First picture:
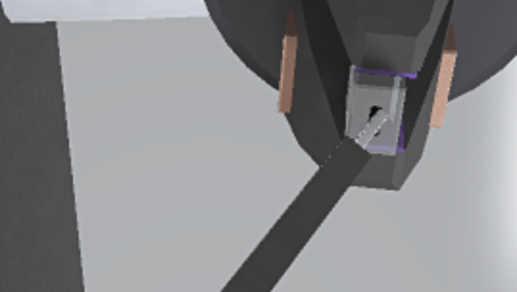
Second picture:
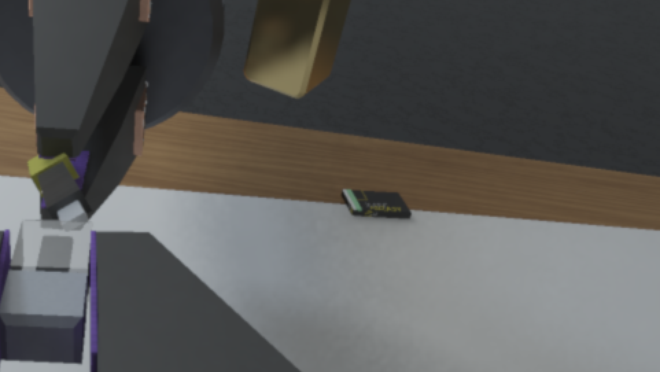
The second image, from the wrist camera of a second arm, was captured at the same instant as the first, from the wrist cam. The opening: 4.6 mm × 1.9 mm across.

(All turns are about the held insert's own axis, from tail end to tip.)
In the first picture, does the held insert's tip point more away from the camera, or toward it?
away
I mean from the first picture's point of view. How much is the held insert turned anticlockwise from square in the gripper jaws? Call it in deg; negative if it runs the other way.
-26
